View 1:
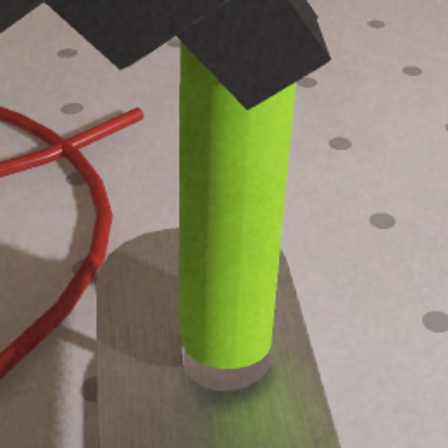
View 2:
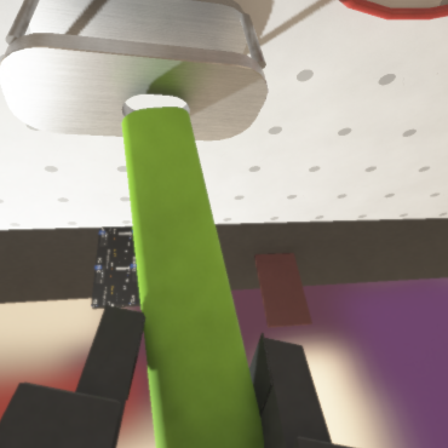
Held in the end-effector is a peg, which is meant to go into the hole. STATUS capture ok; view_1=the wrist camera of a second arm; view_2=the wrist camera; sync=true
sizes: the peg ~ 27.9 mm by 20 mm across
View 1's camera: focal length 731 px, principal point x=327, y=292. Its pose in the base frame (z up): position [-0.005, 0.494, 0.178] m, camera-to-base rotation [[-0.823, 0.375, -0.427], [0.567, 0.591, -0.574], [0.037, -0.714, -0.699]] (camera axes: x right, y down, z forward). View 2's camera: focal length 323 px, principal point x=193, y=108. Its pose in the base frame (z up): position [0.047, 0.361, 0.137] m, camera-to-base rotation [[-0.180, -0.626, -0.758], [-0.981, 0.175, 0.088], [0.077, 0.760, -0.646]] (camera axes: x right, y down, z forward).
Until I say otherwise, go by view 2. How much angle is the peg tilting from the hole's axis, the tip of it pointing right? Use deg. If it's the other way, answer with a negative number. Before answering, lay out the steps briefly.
Tip at x=156, y=120
50 mm back along its center line: x=178, y=248
If it were straight, that would be at x=156, y=245
The difference has a component of 22.2 px right
At about 3.12 px/mm, that's 22.2 / 3.12 = 7.1 mm
Its back end leans asin(7.1 / 50) = 8° that way, so its tip points left
Answer: -8
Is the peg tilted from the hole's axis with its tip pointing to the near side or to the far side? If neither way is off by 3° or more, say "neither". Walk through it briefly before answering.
If it were straight, the peg would be seen about 51° from end-on
It's seen about 60° from end-on
Its back end leans 60 - 51 = 9° to the far side, so its tip points to the near side
Answer: near side
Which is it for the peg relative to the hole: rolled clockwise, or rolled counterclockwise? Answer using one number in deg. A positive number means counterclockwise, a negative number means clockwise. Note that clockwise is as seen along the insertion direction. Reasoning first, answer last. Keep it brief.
Across its tip, its midline runs from x=122, y=123 to x=188, y=117
Matched to the hole, that would run from x=122, y=122 to x=188, y=118
So it's rolled about 1° counterclockwise
Answer: 1
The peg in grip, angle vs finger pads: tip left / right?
left
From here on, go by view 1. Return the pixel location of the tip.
x=224, y=329
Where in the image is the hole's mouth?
x=225, y=343
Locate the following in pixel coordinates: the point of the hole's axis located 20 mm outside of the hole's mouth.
x=219, y=281
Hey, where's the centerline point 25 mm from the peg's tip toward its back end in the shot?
x=228, y=235
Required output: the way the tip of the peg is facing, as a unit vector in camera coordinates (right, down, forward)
[-0.12, 0.82, 0.56]
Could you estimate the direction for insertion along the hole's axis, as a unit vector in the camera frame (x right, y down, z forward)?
[-0.04, 0.71, 0.70]
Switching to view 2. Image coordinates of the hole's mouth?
x=156, y=111
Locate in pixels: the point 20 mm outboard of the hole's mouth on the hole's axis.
x=156, y=151
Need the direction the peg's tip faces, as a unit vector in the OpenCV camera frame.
[-0.21, -0.83, 0.51]
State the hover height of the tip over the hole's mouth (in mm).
4.9
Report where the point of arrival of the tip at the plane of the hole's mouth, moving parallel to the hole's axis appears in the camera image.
x=156, y=111
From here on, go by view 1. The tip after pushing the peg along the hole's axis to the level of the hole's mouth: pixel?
x=225, y=343
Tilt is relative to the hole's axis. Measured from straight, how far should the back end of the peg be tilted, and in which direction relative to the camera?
9°, toward the camera
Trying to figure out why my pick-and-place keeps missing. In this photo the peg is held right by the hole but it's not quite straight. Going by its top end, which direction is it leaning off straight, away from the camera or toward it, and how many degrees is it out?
Away from the camera, 9°
